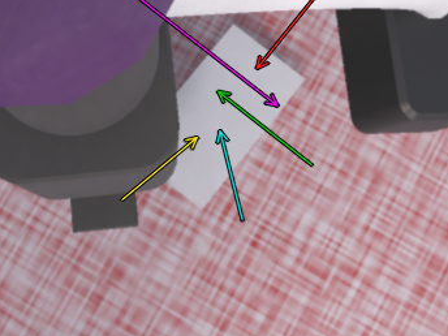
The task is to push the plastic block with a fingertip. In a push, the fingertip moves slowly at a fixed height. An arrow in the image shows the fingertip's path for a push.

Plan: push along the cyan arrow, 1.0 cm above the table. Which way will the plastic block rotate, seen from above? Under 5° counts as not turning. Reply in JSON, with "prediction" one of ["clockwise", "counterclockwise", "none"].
{"prediction": "clockwise"}
